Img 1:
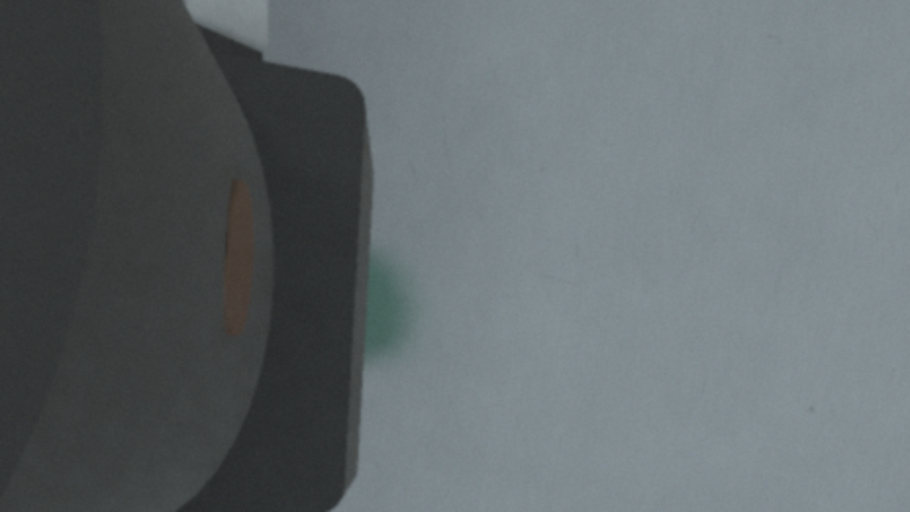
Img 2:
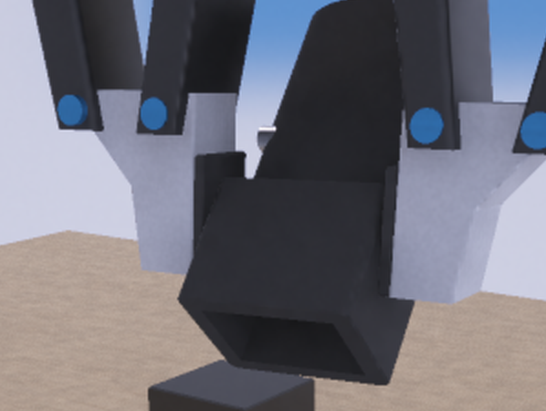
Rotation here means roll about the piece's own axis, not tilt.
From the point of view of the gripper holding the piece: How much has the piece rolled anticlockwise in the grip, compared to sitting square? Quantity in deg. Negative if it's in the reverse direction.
-2.4
